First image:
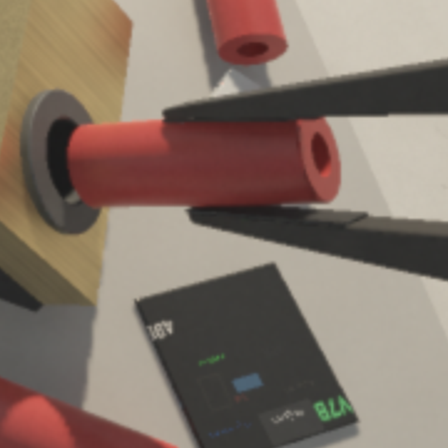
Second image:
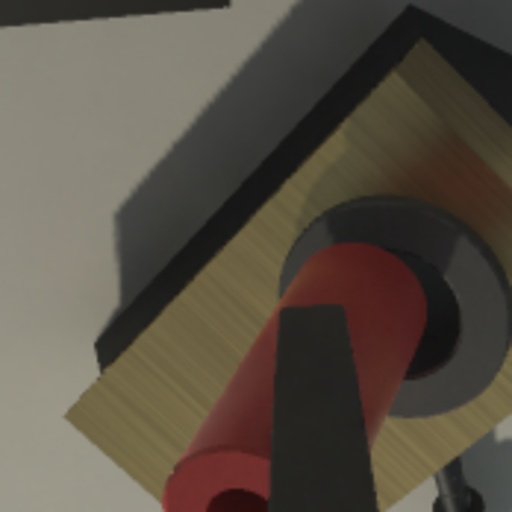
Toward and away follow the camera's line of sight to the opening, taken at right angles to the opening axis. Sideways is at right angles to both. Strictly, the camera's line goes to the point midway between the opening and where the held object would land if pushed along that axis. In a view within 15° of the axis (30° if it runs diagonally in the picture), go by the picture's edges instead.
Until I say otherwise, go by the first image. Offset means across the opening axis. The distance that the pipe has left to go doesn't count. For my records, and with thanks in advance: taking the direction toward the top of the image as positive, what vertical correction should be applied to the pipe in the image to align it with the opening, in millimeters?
+1.8 mm
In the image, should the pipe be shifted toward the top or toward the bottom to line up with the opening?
Toward the top
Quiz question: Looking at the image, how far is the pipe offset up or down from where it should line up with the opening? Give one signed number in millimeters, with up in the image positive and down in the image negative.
-1.8 mm
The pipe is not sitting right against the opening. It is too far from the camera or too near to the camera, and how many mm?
Too far from the camera, by 4.2 mm.
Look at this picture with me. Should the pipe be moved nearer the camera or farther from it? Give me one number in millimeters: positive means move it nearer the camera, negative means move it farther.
+4.2 mm
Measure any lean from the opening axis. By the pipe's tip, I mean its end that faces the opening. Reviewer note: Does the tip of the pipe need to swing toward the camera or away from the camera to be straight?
The tip needs to swing 3° toward the camera.
